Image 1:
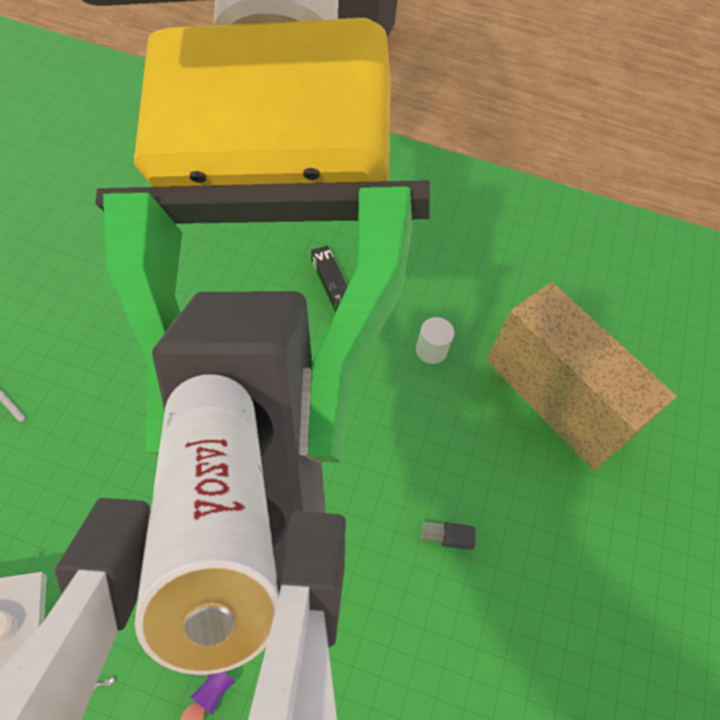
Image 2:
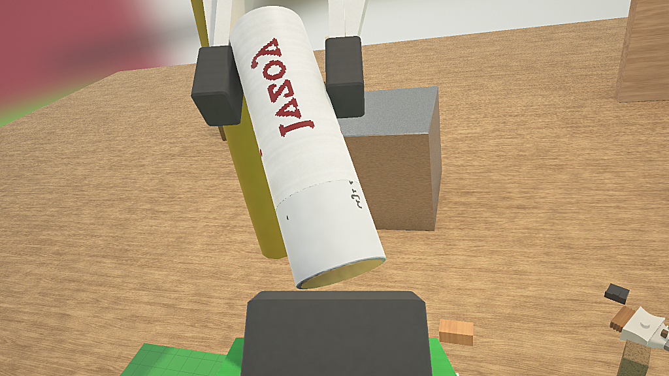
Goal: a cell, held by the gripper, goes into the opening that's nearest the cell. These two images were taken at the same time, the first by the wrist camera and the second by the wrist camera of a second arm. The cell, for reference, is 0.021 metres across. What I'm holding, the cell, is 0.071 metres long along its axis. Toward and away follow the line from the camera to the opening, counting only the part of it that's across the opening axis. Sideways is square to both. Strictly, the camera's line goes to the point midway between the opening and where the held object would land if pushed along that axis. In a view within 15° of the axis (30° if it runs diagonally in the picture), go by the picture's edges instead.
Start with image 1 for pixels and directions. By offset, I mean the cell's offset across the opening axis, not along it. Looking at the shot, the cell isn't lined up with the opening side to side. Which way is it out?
Left

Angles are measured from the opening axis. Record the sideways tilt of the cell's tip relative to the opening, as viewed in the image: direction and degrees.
Left, 12°

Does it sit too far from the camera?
No.

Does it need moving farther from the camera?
Yes.

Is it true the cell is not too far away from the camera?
Yes

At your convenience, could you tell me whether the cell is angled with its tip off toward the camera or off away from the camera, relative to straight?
Away
